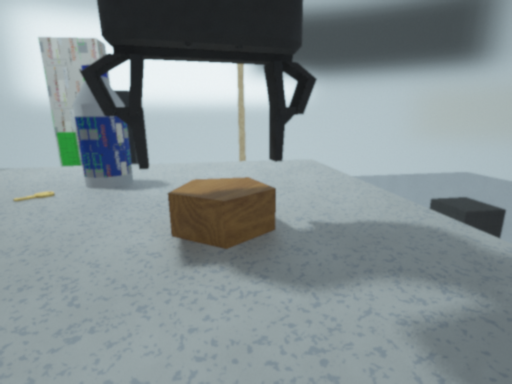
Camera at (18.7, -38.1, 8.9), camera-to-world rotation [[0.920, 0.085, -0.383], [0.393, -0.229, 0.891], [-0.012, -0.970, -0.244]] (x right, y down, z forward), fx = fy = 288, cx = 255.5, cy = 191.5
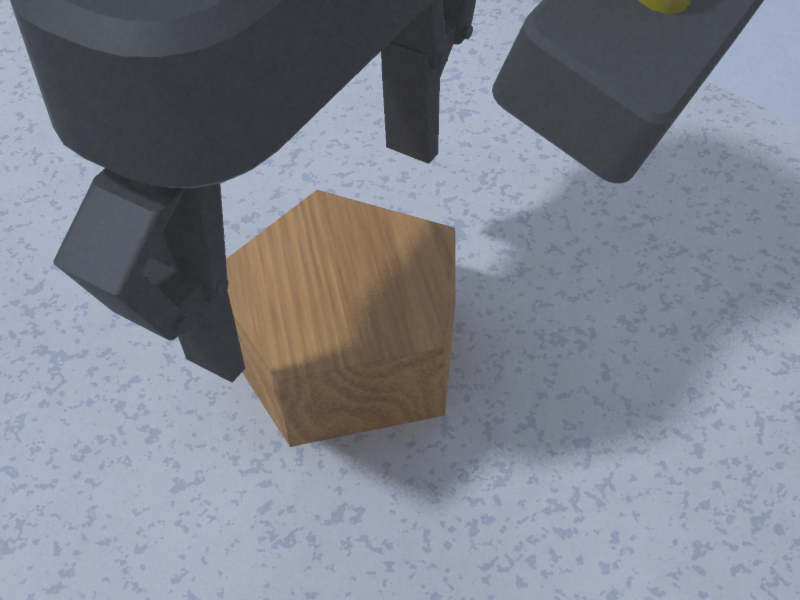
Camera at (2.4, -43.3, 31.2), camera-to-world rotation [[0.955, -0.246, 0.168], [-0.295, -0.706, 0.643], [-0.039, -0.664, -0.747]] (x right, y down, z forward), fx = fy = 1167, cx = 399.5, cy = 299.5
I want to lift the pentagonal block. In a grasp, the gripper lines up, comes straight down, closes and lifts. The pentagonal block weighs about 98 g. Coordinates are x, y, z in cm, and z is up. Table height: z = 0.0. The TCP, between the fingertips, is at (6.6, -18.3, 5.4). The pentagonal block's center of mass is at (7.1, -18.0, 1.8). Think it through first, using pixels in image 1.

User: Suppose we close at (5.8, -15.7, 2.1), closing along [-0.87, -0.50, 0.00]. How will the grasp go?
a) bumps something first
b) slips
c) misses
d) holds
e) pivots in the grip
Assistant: Open fingertips: (167, 197) and (275, 193)
Their height above the table: 2.1 cm
Way in: clear.
The fingers overlap it by 1.5 cm from their tips.
Width at the pads: 6.2 cm
Once gripped, the pads press on it about 20° from head-on.
Weight: about 98 g
Center of mass: (223, 207), 2.6 cm horizontally from the middle of where it's gripped
The pads can hold that.
Answer: d
